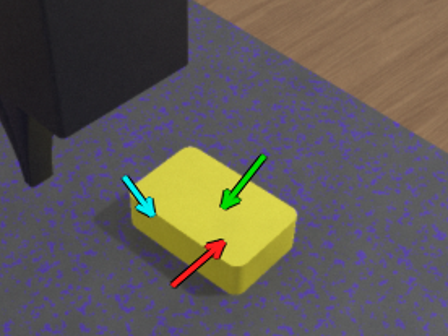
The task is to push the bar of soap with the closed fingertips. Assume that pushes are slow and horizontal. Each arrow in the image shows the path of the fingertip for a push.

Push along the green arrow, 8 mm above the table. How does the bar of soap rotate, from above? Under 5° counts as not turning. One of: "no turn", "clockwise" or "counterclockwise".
no turn
